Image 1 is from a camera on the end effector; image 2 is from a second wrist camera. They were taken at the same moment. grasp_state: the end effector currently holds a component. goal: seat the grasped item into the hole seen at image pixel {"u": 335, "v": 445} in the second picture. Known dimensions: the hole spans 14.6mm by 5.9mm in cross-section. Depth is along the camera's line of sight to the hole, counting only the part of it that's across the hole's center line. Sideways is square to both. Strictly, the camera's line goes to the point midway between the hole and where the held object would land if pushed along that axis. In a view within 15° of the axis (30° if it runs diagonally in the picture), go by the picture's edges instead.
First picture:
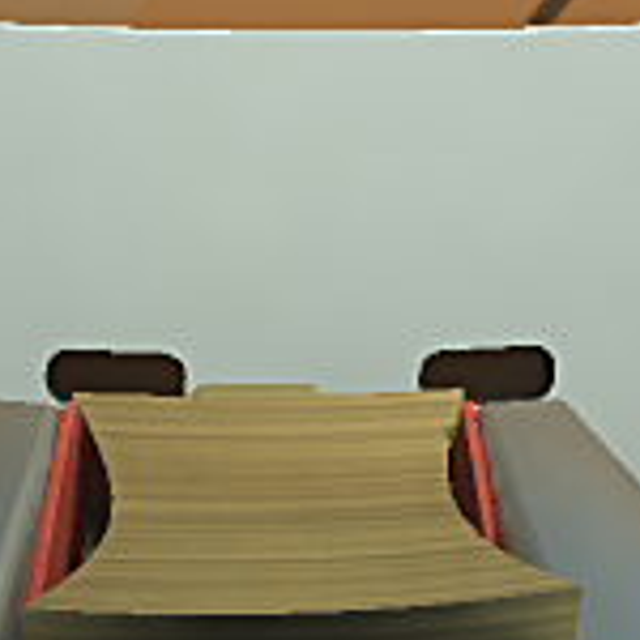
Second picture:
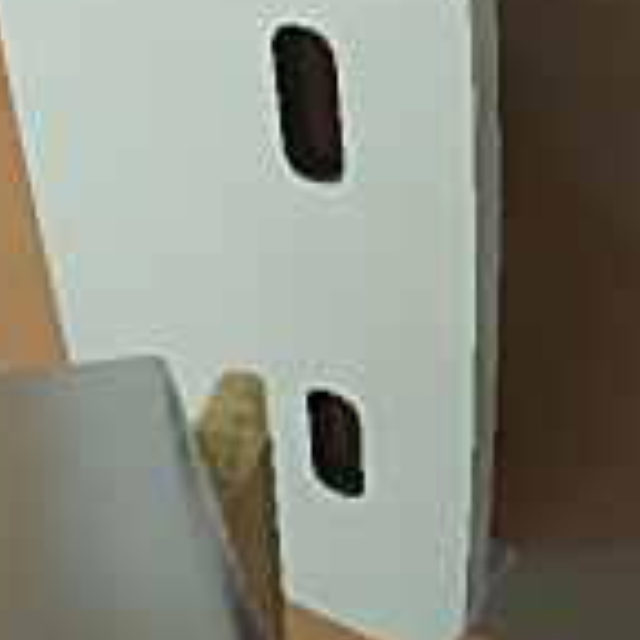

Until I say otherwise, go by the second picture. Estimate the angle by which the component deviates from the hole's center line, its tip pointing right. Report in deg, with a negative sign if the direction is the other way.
-15

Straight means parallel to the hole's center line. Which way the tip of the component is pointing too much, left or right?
It points too much to the left.

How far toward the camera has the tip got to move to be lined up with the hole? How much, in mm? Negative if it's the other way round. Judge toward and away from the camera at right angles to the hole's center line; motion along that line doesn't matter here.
-12.8

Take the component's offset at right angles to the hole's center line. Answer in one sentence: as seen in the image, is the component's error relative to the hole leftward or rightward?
Its error is leftward.

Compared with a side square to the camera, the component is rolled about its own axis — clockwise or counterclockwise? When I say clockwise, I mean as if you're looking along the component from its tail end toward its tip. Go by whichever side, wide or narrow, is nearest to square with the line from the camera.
Counterclockwise

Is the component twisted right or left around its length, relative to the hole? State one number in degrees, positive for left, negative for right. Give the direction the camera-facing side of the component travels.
0

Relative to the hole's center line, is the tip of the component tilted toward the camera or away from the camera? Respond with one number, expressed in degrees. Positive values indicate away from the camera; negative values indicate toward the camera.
13

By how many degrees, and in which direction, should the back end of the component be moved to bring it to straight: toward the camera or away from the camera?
13°, away from the camera
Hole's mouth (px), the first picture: [115, 379]
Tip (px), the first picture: [255, 401]
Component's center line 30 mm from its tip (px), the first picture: [280, 566]
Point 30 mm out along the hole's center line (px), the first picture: [78, 406]
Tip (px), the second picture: [247, 423]
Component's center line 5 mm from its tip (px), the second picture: [228, 460]
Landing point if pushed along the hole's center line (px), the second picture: [334, 340]
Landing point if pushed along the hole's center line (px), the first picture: [253, 389]

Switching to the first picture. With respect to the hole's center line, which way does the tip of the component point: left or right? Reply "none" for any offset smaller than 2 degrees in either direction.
Left

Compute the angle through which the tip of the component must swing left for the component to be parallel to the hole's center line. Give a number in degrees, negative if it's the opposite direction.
-3
